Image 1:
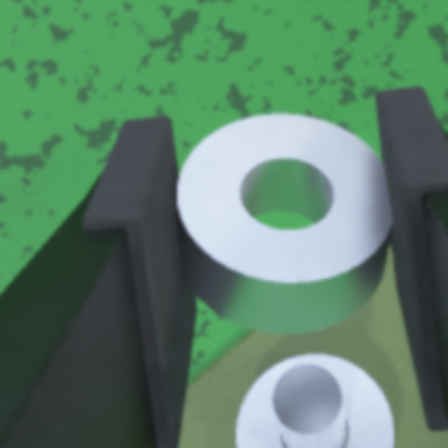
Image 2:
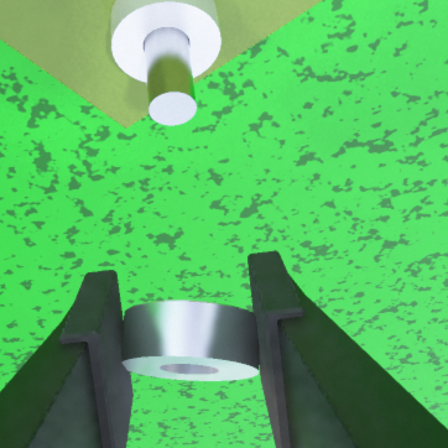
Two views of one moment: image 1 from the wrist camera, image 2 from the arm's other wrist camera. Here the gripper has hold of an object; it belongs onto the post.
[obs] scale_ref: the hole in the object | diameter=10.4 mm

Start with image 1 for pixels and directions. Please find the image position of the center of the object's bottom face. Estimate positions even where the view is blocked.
[281, 246]

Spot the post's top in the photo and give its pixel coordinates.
[307, 398]

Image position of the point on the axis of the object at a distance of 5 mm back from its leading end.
[284, 218]

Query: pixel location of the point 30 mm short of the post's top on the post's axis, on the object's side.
[292, 332]

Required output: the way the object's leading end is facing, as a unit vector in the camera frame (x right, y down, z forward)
[-0.06, 0.76, 0.64]

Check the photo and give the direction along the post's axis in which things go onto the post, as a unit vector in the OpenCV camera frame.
[0.08, 0.53, 0.85]

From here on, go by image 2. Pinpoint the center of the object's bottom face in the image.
[192, 316]

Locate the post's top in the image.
[172, 109]

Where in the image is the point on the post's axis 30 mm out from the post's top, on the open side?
[184, 227]

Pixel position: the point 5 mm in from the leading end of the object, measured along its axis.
[190, 344]

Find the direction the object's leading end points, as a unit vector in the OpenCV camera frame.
[0.05, -0.93, 0.37]

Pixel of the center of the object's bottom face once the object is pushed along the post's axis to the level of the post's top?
[173, 125]

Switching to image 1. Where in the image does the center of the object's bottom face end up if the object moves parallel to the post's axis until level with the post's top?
[306, 363]

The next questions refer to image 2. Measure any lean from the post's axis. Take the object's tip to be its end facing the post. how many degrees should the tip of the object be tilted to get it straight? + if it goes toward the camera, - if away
-18°

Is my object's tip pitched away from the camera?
No.

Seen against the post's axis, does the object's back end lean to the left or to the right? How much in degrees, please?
8° left

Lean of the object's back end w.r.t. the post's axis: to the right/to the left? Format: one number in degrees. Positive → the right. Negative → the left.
-8

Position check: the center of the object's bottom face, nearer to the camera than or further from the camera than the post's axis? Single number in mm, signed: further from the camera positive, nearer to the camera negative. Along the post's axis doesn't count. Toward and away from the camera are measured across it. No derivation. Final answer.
4.8
